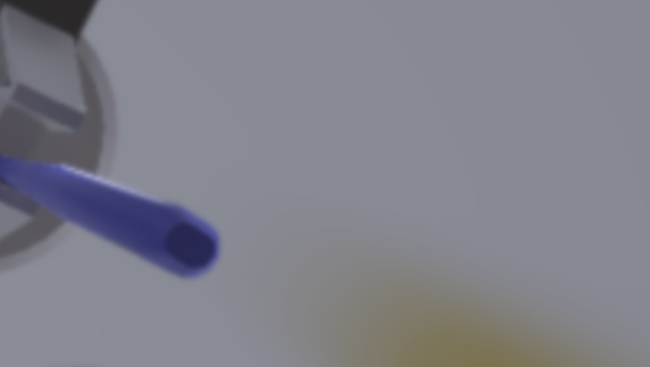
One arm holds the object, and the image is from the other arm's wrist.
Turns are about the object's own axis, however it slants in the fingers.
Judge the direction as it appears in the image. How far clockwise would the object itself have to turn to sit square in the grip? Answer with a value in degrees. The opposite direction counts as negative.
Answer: -6.5

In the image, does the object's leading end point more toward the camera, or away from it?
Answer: Toward
